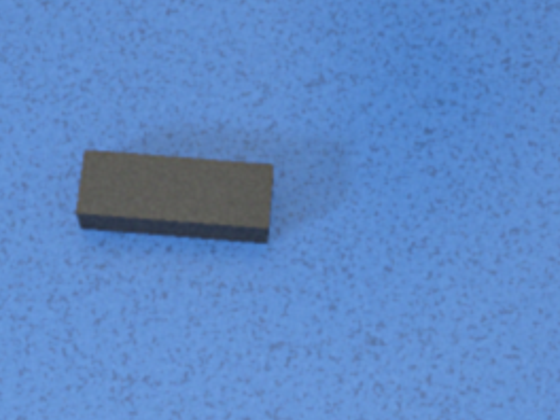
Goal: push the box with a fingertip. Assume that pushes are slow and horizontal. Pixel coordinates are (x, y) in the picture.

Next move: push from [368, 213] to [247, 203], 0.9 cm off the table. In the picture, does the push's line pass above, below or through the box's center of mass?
Through it

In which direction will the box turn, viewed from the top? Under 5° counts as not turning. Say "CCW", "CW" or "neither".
neither
